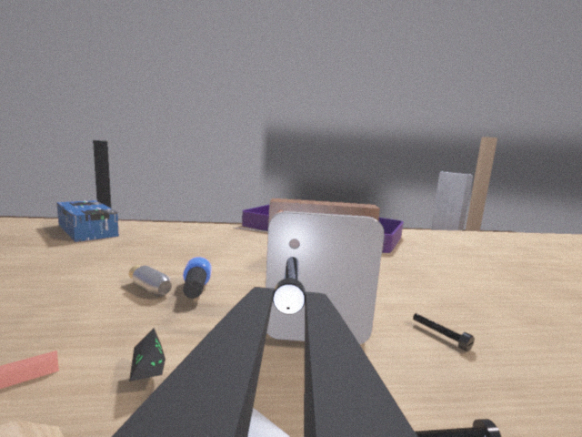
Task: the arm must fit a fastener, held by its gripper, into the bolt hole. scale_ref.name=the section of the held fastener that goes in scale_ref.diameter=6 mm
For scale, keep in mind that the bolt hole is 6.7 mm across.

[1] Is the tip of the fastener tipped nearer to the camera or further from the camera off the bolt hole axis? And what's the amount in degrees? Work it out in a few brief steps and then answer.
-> If it were straight, the fastener would be seen about 20° from end-on
It's seen about 18° from end-on
Its rear end leans 20 - 18 = 2° nearer to the camera, so its tip points further from the camera
Answer: Further, 2°
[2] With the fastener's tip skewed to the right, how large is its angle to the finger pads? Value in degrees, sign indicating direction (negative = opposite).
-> 0
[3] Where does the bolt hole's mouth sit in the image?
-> (294, 244)
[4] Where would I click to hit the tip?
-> (292, 262)
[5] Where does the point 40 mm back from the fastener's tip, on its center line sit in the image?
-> (289, 298)
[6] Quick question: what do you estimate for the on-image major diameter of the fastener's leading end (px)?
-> 12 px
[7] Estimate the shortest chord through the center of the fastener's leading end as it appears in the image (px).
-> 12 px
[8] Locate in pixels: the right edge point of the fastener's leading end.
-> (298, 263)
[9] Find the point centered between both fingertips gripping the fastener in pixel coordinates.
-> (289, 294)
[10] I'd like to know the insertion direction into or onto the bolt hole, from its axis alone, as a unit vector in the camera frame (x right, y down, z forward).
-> [0.04, -0.20, 0.98]
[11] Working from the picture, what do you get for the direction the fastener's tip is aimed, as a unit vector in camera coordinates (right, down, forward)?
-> [0.04, -0.17, 0.98]
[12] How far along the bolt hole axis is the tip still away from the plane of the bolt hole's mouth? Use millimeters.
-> 36.9 mm
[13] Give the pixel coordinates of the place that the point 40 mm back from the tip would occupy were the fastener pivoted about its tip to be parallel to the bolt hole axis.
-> (288, 301)
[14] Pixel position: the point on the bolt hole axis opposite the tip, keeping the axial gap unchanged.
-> (292, 265)
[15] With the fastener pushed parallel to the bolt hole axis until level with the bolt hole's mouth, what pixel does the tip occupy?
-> (294, 241)
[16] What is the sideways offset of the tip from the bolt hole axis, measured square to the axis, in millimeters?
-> 1.7 mm
